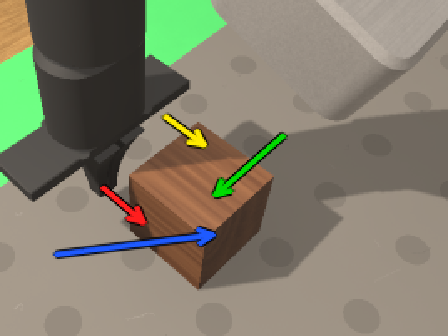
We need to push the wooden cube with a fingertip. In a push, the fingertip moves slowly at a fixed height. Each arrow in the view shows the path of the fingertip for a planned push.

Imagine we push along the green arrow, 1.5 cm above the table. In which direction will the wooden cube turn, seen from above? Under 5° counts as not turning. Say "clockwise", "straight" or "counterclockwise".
straight
